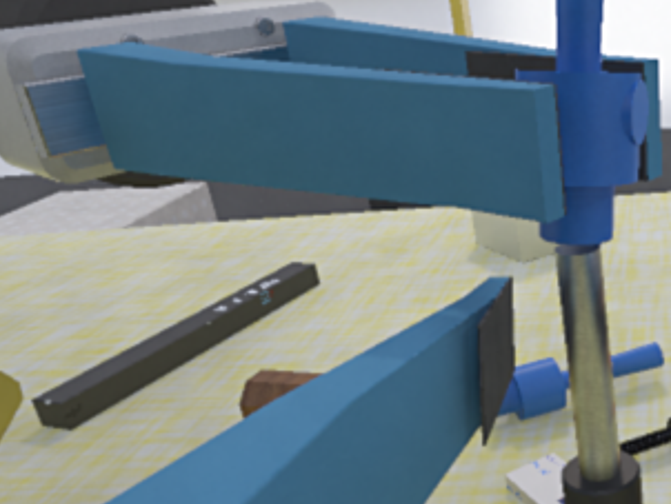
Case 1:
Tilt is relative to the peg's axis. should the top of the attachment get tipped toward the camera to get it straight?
yes

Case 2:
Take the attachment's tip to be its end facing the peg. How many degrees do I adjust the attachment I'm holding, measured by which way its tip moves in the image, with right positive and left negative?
7°
